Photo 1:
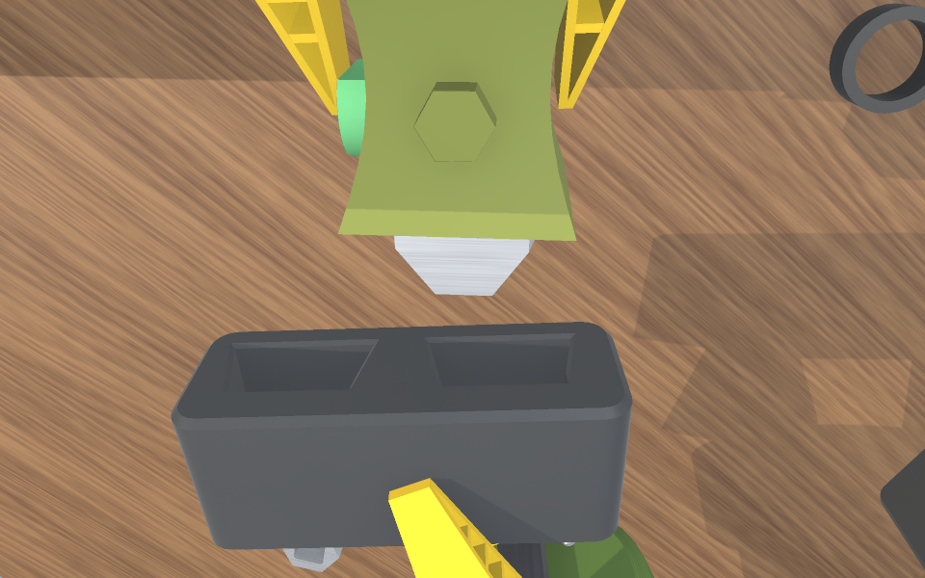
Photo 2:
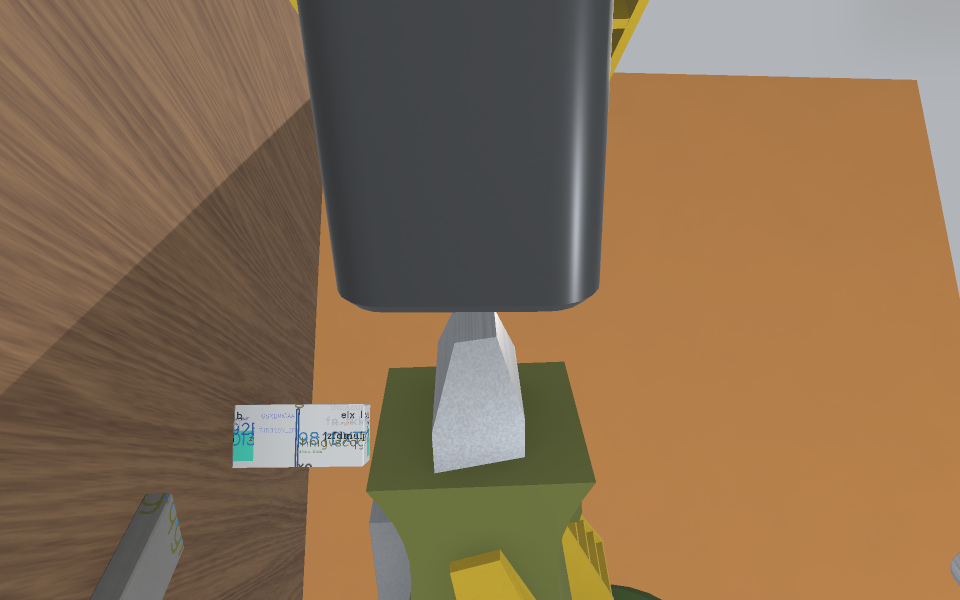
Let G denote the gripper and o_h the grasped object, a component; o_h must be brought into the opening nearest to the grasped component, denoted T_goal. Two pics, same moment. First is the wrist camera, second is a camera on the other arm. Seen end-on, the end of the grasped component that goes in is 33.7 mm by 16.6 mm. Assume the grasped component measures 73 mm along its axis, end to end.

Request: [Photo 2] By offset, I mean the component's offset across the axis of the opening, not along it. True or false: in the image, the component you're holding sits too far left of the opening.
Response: False

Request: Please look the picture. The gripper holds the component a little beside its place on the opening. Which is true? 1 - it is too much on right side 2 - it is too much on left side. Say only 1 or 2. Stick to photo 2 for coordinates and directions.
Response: 1

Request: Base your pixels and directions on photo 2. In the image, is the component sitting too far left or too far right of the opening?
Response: Right

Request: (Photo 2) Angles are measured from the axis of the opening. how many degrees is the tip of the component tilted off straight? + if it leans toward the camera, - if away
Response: -2°

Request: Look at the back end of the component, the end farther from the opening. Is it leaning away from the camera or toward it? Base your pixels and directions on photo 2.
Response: Toward it

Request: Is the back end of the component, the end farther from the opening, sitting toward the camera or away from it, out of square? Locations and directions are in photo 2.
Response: Toward the camera

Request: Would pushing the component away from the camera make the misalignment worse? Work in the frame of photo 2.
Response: Yes
